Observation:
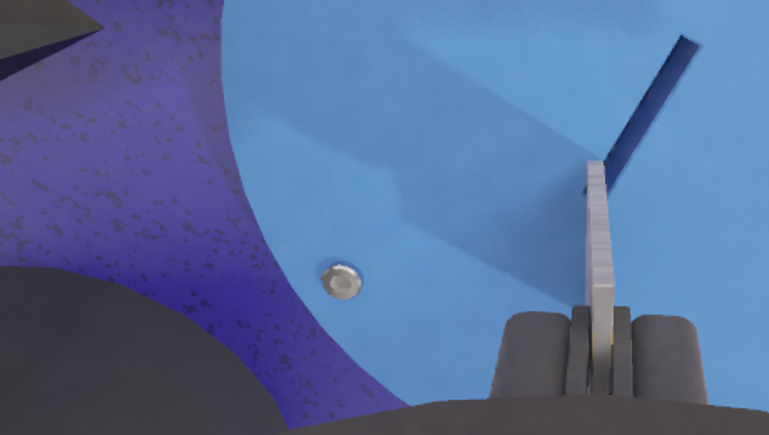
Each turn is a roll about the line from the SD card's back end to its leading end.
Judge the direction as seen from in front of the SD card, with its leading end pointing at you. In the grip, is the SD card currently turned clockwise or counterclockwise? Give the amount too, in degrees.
0 degrees
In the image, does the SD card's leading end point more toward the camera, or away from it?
away
